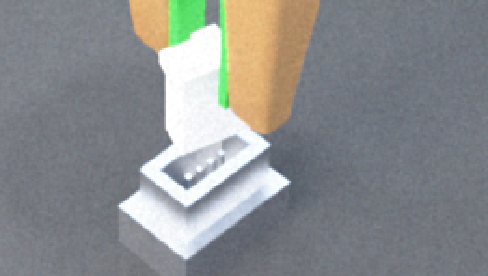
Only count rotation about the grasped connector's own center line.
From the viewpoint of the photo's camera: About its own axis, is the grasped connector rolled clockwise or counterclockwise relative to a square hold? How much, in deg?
clockwise, 19 degrees

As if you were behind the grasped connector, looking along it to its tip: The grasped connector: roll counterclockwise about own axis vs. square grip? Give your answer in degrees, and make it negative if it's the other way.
-19

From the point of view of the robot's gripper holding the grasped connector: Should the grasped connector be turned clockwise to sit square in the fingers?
no

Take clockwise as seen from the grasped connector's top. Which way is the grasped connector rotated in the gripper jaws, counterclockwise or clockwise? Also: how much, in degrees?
clockwise, 19 degrees
